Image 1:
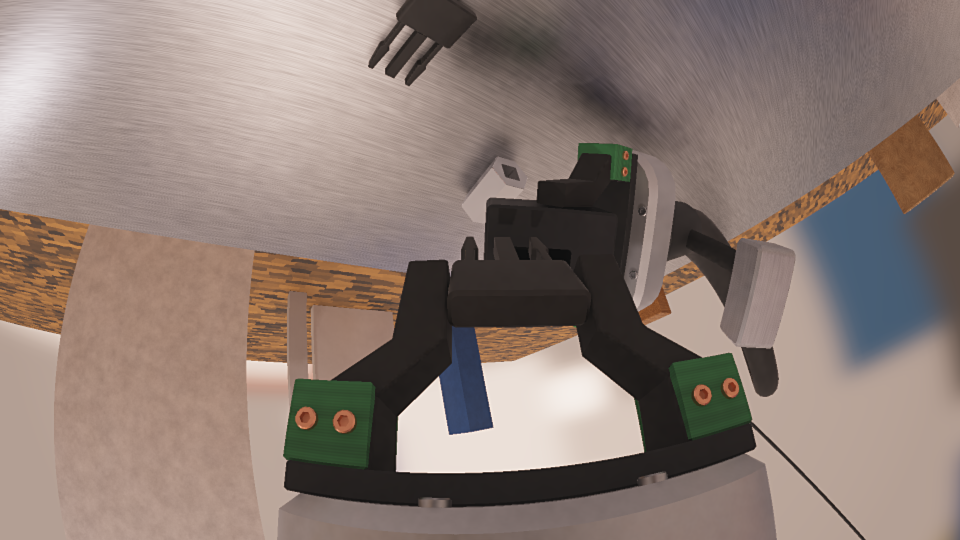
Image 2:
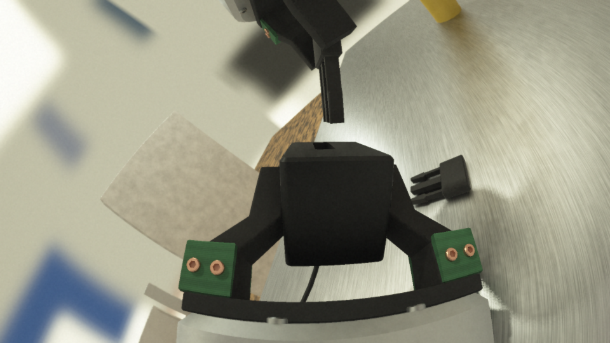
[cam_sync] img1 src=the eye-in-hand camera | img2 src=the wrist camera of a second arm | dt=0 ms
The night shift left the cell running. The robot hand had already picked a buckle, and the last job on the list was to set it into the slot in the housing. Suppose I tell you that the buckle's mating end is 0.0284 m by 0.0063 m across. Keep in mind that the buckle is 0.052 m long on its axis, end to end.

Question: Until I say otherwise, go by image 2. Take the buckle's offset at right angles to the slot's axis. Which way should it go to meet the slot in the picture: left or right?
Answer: Left

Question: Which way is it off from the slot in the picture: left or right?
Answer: Right

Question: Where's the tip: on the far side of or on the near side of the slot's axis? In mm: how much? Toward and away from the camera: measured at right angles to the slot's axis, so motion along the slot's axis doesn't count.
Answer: far side, 14.4 mm

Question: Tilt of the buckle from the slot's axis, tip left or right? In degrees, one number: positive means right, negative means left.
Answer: 4

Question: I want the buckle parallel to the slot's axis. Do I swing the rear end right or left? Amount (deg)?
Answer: right, 4°

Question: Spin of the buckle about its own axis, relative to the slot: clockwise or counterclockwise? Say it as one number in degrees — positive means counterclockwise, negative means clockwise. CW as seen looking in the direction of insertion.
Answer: 2

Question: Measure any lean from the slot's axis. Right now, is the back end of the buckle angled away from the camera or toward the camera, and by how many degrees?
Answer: Toward the camera, 3 degrees

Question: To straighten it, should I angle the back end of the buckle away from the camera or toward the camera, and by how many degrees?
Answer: Away from the camera, 3 degrees

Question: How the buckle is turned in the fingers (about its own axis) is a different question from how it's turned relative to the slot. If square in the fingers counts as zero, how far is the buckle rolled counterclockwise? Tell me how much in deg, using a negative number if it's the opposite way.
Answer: -2
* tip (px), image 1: (501, 244)
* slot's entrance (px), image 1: (534, 257)
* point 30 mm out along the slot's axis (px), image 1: (547, 280)
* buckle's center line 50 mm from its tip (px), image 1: (520, 306)
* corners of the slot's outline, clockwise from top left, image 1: (497, 245), (571, 249), (569, 268), (496, 264)
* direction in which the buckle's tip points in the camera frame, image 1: [-0.02, -0.35, 0.94]
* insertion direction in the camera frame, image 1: [0.02, -0.29, 0.96]
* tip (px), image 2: (332, 122)
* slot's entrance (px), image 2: (322, 145)
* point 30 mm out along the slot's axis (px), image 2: (321, 76)
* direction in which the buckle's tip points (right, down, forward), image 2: [0.09, 0.96, 0.26]
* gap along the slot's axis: 10.0 mm
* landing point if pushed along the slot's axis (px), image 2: (333, 142)
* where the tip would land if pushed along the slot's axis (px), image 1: (500, 239)

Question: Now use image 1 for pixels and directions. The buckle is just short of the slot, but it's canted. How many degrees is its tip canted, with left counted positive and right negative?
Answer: +2°

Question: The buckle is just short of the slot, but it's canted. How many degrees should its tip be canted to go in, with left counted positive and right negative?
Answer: -2°

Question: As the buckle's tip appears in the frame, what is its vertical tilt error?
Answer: Tip tilted up

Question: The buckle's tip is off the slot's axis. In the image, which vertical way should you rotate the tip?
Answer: Down
